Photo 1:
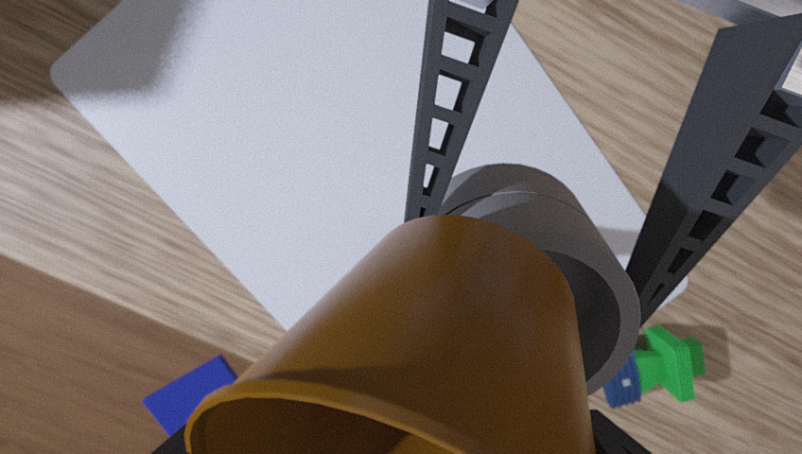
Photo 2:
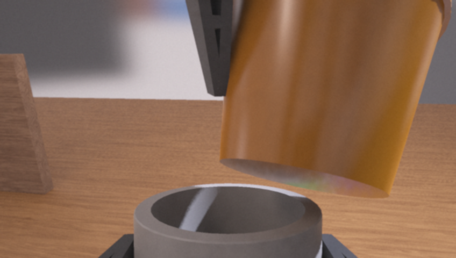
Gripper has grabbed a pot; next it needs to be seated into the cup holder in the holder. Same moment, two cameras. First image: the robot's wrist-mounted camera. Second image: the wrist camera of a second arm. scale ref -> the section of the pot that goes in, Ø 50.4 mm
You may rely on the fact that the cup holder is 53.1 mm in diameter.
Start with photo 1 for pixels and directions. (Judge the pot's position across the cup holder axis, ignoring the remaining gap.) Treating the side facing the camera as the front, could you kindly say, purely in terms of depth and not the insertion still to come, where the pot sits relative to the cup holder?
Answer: In front of it
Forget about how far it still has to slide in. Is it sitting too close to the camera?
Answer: Yes
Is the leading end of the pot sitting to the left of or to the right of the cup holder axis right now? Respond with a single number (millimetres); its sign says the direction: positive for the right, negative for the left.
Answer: -12.2
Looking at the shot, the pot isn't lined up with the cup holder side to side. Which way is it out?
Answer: Left
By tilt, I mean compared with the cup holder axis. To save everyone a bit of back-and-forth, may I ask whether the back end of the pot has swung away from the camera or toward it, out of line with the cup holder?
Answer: Away
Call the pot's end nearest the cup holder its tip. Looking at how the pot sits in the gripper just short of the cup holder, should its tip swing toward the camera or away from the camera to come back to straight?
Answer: Its tip should swing 6° away from the camera.
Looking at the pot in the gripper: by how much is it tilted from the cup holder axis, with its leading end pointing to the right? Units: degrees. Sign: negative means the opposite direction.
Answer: +19
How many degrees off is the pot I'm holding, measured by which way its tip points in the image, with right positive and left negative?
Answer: 19°
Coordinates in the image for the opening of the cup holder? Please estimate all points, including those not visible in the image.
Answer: (520, 333)
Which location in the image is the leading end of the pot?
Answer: (465, 301)
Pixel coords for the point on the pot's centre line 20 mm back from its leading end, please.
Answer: (442, 366)
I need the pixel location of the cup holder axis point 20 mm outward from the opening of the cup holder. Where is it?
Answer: (534, 386)
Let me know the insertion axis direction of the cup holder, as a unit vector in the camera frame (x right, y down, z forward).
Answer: [0.04, -0.45, 0.89]
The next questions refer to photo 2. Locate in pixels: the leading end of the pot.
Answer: (297, 179)
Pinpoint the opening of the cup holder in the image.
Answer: (228, 203)
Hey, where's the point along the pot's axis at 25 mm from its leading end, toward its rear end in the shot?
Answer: (310, 105)
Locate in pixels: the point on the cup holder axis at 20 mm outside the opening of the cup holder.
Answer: (228, 147)
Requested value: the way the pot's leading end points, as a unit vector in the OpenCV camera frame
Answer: [-0.23, 0.95, -0.23]
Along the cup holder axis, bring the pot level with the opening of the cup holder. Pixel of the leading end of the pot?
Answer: (297, 215)
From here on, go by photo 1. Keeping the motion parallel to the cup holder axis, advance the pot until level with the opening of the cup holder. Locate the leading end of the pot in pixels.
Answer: (462, 276)
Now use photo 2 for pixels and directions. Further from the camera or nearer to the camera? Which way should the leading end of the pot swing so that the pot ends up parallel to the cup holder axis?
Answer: further
